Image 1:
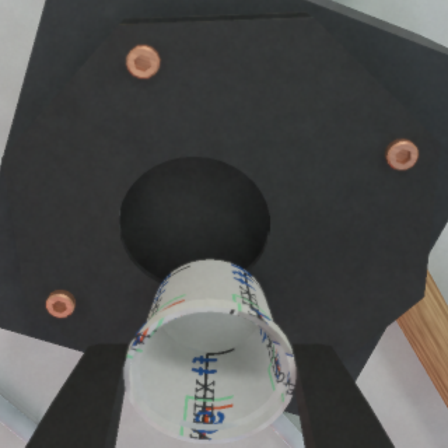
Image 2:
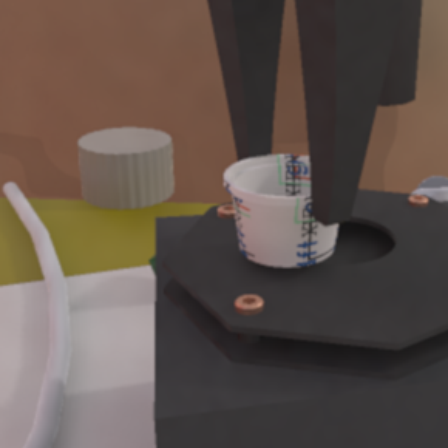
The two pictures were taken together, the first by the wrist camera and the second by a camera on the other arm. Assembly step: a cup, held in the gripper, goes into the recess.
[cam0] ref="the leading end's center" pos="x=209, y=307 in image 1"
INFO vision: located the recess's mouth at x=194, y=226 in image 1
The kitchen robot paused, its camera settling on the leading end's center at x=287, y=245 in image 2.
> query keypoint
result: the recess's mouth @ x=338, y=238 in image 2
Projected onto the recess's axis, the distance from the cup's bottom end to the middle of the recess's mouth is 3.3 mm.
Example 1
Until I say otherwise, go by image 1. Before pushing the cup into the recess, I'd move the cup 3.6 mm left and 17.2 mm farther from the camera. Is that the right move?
Not yet. That move goes the wrong way. Shift the cup 3.6 mm left and 17.2 mm closer to the camera. Then slide it straight in.
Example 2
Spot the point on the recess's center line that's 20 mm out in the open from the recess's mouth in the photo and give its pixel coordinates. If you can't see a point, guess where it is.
x=191, y=287
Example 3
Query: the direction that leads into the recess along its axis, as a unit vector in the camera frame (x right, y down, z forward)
[0.00, -0.31, 0.95]
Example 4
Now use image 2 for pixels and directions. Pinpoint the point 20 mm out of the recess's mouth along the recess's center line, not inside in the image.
x=341, y=168
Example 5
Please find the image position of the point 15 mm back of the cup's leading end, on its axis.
x=288, y=189
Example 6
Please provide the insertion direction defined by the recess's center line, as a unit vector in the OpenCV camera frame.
[-0.06, 0.93, 0.35]
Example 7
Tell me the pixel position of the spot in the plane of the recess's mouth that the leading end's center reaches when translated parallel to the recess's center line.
x=287, y=257
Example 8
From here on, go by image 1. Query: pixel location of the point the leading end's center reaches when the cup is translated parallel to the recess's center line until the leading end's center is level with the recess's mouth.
x=209, y=297
